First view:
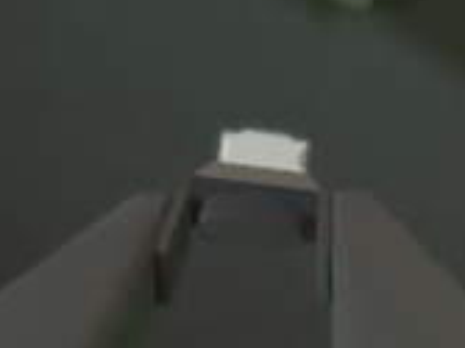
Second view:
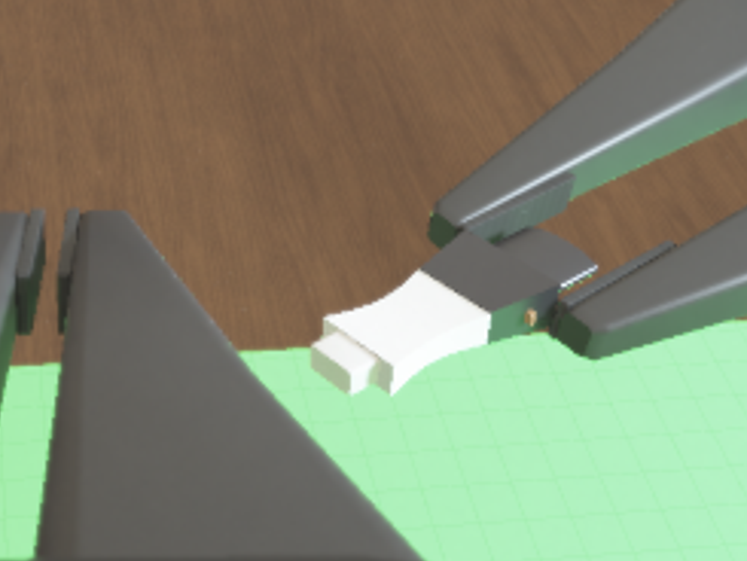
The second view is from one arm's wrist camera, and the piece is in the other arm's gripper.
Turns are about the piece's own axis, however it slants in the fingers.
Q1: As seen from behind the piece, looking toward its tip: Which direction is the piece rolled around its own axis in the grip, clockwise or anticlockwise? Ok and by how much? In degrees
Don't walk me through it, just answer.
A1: 8° clockwise
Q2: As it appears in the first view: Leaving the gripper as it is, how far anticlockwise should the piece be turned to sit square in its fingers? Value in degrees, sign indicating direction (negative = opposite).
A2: 8
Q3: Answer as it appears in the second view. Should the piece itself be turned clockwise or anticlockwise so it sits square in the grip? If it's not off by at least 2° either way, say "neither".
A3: clockwise
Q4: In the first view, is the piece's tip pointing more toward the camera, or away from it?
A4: away
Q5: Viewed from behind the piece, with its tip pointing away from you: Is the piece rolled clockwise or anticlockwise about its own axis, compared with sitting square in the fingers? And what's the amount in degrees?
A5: 8° clockwise
